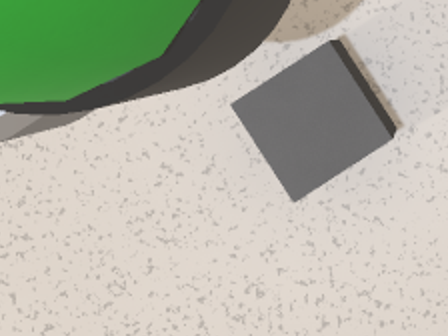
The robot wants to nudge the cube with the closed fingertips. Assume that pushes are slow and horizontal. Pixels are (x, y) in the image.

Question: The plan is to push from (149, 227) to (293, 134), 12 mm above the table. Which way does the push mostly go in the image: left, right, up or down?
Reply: right

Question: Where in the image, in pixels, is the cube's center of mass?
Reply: (317, 117)

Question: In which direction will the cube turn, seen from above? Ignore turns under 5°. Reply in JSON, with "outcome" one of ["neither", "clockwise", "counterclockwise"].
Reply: {"outcome": "neither"}
